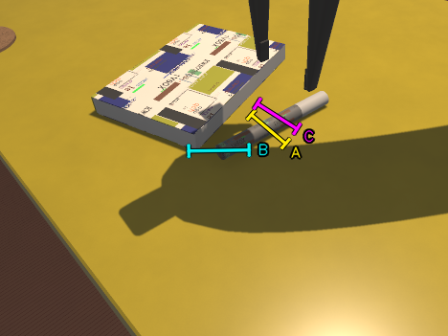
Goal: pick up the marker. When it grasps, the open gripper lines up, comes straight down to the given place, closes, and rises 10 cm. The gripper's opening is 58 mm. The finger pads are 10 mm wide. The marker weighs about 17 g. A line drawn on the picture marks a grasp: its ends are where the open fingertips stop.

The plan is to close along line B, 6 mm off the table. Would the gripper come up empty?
Yes.
